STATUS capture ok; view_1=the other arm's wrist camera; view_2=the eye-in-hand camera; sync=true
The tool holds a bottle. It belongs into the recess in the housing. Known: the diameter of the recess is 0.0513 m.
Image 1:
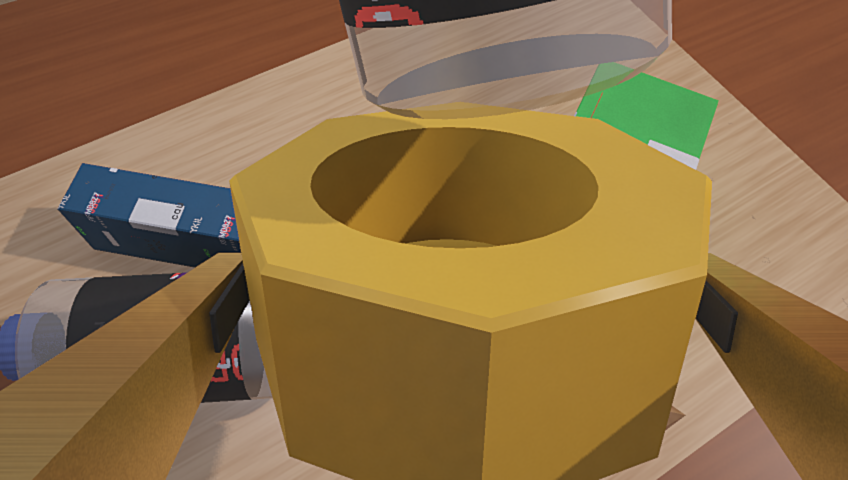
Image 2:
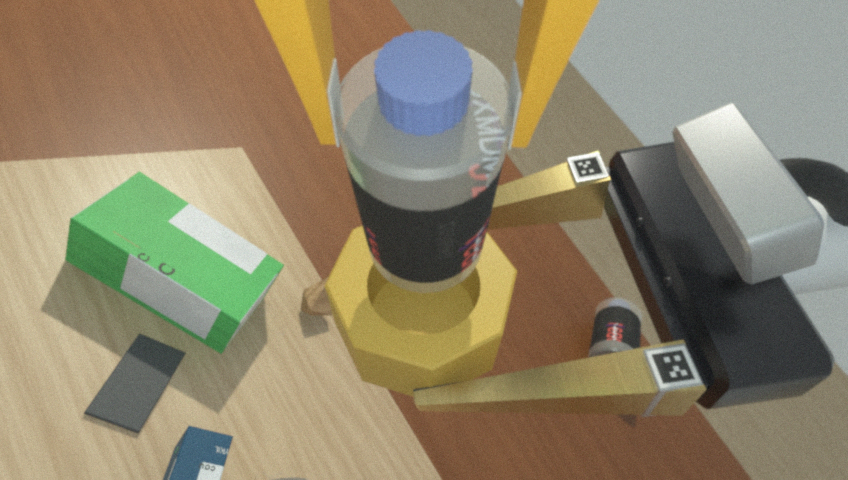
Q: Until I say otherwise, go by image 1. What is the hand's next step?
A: Tilt the bottle's rear end 12° right, pivoting on its leading end. Move the bottle 9.1 mm left. Then slide it straight in.
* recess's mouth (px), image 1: (453,175)
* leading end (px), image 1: (511,70)
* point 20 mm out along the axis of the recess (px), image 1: (456,65)
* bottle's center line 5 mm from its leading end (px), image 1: (507,39)
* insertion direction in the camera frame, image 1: [0.00, 0.87, 0.50]
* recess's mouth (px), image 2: (423,282)
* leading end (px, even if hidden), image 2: (425,240)
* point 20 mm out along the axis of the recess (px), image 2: (424,257)
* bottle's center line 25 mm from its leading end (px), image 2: (425,212)
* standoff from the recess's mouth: 19.5 mm
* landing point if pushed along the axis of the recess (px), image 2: (425,265)
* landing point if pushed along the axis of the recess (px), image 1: (503,179)
